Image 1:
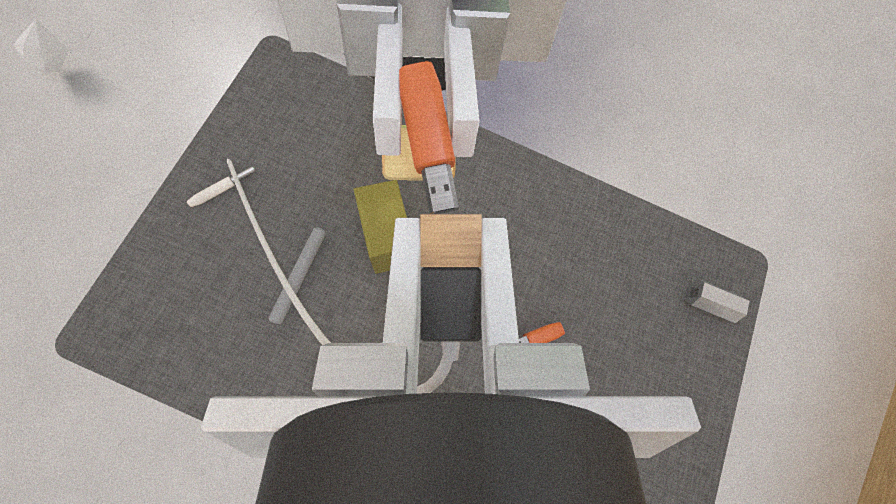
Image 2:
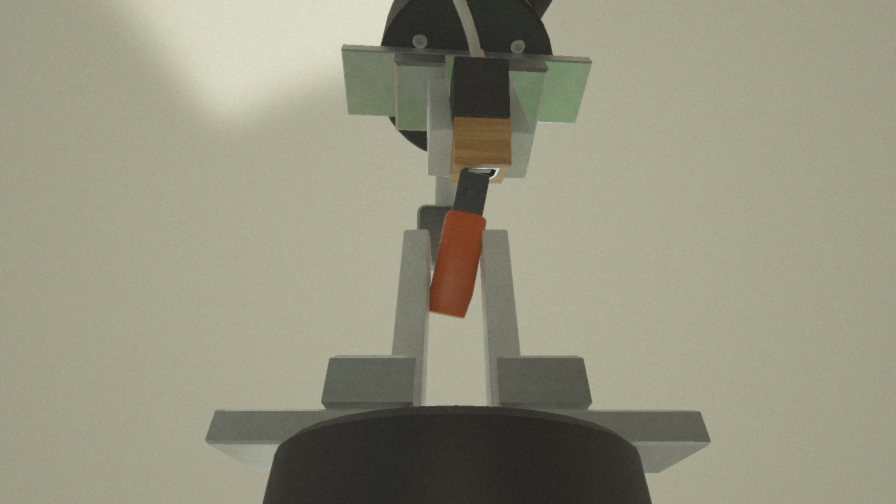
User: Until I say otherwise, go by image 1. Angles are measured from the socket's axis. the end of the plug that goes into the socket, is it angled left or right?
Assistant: right

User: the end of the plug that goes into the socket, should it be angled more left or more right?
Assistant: left

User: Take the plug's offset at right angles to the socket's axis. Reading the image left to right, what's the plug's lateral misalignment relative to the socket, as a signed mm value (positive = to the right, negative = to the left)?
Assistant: -1.7 mm

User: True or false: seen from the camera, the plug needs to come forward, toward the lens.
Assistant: True
